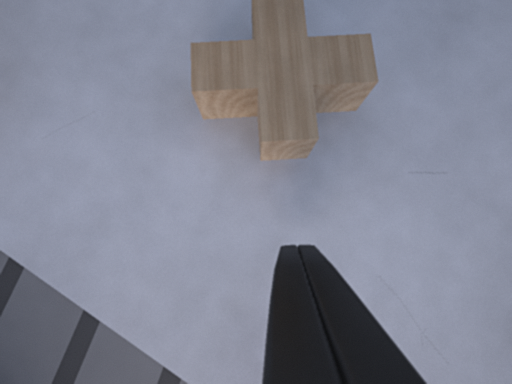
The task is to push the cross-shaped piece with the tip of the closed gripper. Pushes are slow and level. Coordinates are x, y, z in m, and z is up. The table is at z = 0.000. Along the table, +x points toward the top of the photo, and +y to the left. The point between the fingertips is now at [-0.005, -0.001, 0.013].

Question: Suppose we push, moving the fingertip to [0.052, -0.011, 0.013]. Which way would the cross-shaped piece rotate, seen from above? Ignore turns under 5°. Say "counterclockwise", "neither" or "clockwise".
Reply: counterclockwise

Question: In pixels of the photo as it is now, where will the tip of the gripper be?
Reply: [316, 127]

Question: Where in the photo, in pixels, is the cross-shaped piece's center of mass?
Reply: [280, 79]

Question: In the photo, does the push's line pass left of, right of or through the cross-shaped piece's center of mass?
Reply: Right of it

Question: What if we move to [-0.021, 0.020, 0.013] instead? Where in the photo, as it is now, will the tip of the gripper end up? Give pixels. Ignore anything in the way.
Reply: [249, 289]

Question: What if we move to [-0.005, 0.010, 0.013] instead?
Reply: [272, 250]

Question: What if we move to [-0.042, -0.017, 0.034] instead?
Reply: [359, 366]

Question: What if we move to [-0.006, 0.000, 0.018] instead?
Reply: [297, 253]
